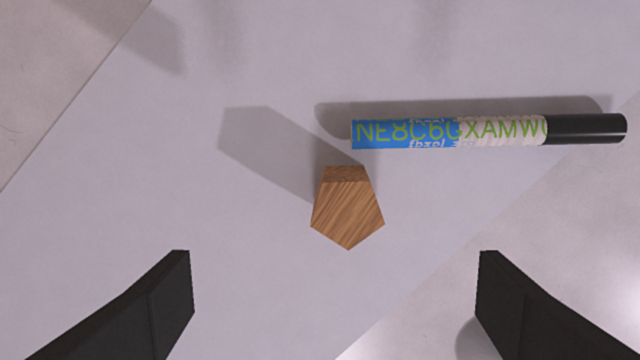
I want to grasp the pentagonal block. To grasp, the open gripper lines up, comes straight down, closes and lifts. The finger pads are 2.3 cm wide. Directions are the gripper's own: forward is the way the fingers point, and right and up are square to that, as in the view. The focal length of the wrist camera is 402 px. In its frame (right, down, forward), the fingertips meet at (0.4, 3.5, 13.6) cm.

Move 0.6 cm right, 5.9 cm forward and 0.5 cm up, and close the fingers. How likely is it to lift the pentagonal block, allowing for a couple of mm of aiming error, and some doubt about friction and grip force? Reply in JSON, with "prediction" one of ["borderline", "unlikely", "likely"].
{"prediction": "borderline"}

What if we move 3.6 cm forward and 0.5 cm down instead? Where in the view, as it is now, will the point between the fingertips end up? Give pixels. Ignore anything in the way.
(332, 252)

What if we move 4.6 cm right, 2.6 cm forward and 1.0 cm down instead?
(447, 276)

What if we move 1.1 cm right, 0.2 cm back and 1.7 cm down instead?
(366, 329)

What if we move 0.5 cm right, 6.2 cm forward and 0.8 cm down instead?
(344, 237)

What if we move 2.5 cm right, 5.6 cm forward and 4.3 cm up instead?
(388, 136)
